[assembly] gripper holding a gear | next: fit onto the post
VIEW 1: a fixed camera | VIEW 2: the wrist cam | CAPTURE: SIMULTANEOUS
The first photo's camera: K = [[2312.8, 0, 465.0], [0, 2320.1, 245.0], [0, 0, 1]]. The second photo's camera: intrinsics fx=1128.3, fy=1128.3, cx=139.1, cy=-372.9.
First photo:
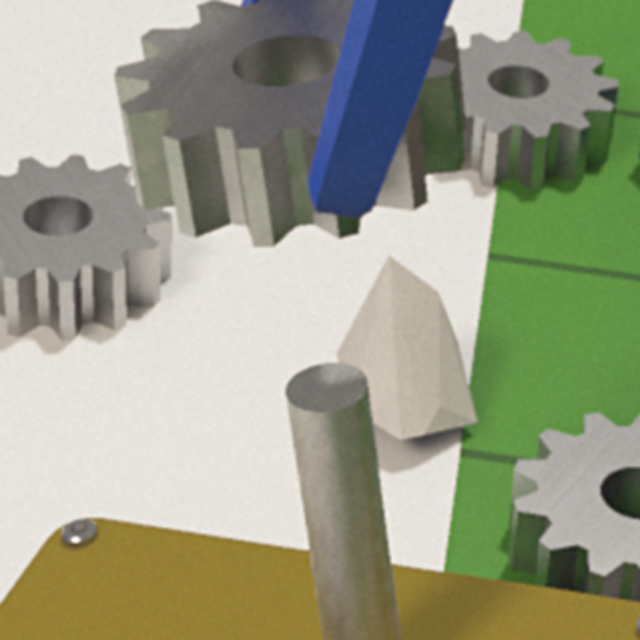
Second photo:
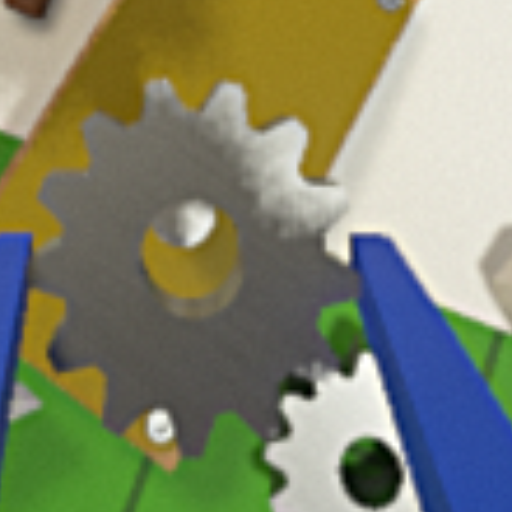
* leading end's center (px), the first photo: (299, 155)
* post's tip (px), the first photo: (326, 386)
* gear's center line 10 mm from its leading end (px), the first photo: (289, 83)
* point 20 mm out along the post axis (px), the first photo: (308, 259)
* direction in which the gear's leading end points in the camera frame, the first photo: [0.08, 0.84, 0.54]
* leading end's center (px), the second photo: (189, 243)
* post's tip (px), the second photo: (181, 209)
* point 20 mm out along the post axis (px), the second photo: (185, 223)
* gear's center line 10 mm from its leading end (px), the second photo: (192, 254)
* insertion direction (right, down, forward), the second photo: [0.00, 0.37, 0.93]
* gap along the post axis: 35.3 mm
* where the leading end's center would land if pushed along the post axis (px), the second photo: (180, 214)
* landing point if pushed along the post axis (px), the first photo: (332, 386)
